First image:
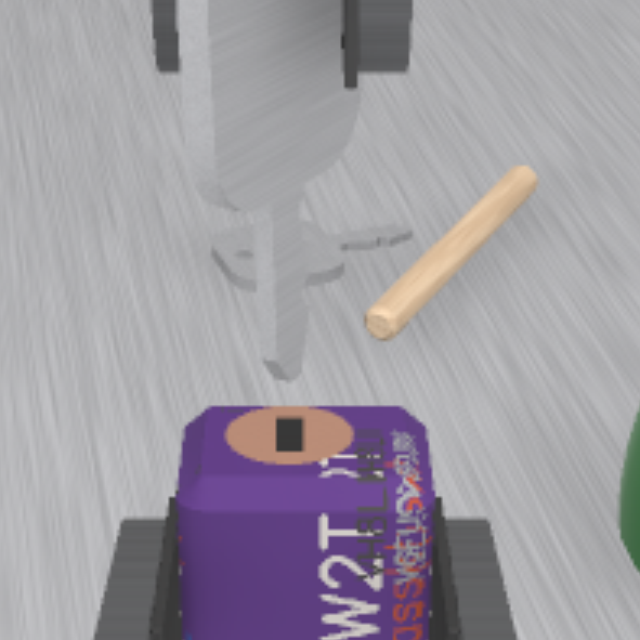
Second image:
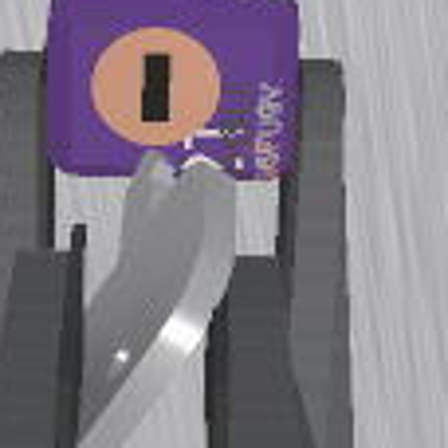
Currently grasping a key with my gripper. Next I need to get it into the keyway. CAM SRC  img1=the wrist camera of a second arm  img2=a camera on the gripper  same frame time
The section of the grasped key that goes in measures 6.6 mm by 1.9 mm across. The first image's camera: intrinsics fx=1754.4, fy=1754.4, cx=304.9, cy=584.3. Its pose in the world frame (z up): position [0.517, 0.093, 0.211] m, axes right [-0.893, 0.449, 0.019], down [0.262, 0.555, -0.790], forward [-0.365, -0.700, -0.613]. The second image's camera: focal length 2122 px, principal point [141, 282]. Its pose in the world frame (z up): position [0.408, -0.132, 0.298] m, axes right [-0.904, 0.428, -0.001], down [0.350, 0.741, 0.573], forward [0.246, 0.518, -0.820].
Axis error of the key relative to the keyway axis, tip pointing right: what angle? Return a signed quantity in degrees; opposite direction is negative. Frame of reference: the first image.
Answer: 1
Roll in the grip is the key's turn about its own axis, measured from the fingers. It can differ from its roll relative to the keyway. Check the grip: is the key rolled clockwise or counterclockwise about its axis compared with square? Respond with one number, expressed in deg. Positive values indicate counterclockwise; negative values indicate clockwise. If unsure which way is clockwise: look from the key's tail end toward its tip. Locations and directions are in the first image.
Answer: -30
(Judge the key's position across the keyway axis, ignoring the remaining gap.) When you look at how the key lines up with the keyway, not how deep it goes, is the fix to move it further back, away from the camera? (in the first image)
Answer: Yes
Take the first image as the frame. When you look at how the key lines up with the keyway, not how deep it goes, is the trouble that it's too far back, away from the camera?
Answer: No
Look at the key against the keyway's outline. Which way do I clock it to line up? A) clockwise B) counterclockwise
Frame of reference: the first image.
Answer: B
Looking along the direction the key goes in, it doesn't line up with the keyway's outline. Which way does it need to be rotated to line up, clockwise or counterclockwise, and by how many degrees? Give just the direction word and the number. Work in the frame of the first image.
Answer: counterclockwise 30
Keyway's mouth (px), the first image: [289, 434]
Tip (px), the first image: [287, 376]
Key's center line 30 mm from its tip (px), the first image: [277, 55]
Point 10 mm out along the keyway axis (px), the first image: [289, 341]
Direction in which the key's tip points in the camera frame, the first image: [0.03, 0.85, 0.53]
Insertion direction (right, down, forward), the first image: [0.00, 0.85, 0.53]
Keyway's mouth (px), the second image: [156, 87]
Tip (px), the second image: [152, 159]
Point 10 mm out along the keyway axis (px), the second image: [154, 130]
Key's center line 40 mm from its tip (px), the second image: [134, 378]
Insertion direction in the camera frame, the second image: [0.02, -0.49, 0.87]
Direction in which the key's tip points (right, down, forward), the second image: [0.04, -0.48, 0.87]
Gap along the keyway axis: 8 mm
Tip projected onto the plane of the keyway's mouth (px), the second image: [153, 123]
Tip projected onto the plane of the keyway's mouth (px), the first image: [288, 452]
